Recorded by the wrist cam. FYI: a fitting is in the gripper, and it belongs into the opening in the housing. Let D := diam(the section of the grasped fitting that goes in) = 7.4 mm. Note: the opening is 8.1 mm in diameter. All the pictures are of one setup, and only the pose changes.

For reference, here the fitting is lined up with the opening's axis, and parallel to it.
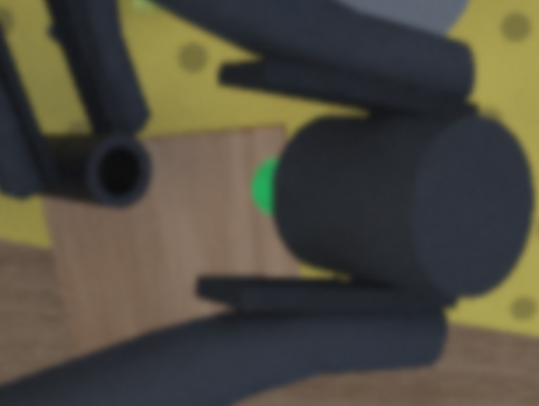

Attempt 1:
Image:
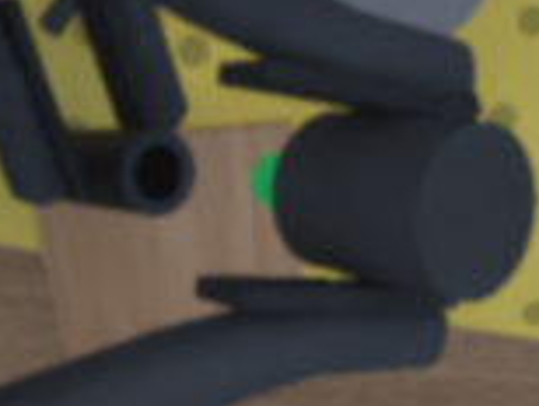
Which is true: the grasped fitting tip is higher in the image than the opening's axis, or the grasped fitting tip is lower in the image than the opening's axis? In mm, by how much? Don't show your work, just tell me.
0 mm
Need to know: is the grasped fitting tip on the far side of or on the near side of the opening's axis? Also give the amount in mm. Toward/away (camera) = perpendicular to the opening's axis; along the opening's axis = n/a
Far side, 5 mm
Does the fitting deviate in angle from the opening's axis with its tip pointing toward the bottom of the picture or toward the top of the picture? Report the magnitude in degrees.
Up, 2°

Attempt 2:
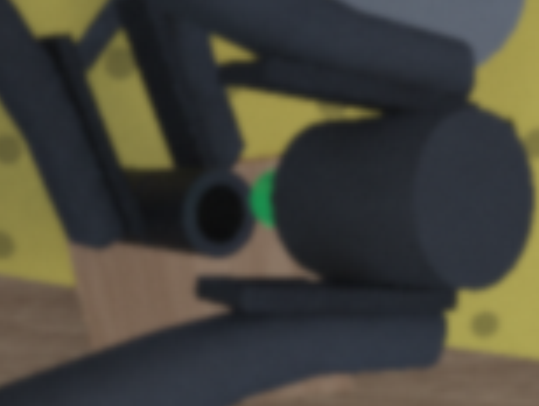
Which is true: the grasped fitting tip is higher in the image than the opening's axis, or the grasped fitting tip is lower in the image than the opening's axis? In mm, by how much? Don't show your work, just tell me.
Higher, 2 mm
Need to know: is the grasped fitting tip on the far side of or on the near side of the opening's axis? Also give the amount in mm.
Far side, 1 mm
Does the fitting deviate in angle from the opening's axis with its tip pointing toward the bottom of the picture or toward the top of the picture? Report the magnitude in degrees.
Down, 2°

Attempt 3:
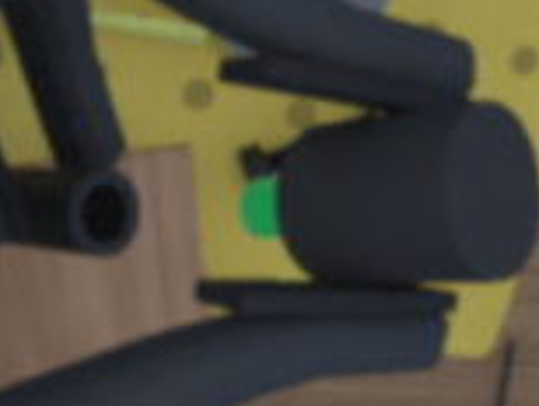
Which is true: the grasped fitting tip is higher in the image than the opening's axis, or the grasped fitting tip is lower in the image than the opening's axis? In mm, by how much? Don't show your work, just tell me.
Higher, 2 mm
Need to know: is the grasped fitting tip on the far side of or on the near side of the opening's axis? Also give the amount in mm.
Far side, 6 mm
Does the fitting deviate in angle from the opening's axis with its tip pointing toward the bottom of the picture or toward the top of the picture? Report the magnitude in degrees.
Down, 6°

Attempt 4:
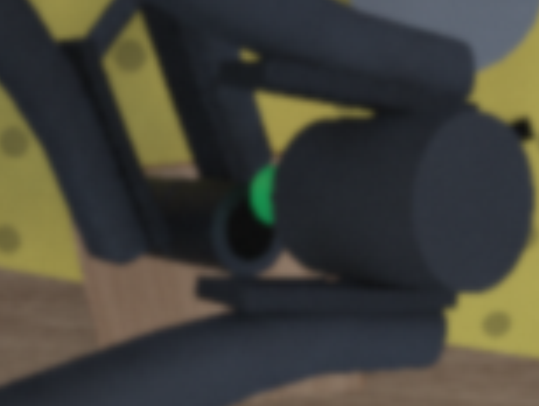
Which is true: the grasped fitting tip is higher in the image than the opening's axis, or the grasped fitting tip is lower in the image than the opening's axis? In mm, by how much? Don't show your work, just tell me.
Higher, 5 mm
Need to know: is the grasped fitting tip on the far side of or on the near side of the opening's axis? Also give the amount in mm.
Far side, 1 mm
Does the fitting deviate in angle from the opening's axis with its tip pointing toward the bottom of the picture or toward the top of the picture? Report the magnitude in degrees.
Down, 1°

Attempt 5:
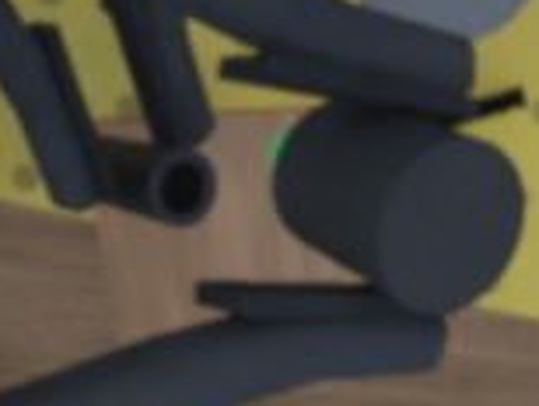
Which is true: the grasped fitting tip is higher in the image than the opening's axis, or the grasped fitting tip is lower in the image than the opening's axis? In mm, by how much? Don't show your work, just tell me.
Higher, 8 mm
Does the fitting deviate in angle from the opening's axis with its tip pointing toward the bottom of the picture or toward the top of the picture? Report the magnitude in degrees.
Up, 8°

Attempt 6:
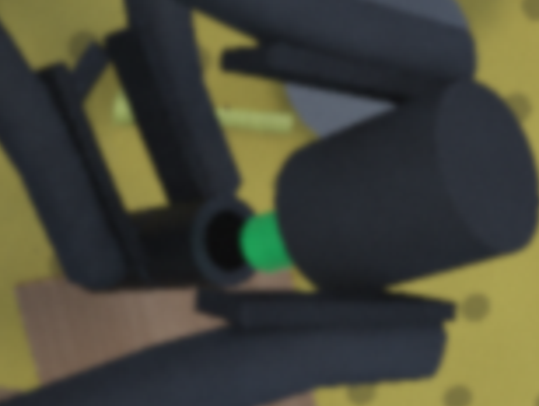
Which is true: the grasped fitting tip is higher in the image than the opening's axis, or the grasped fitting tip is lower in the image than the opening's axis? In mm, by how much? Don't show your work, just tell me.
Lower, 1 mm
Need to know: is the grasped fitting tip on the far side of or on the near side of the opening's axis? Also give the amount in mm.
Near side, 1 mm
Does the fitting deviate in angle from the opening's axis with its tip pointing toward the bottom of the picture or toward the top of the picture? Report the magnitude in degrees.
Down, 10°

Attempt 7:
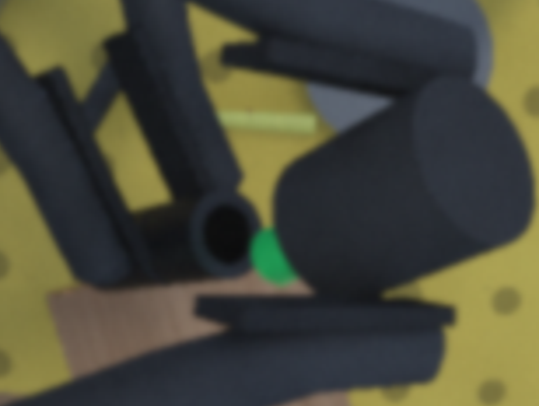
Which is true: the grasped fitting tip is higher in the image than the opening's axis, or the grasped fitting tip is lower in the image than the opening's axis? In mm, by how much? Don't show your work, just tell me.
Lower, 4 mm
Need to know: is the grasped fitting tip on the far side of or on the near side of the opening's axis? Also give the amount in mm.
Near side, 1 mm
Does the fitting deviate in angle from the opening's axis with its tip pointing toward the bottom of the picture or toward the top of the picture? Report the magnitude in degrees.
Down, 12°
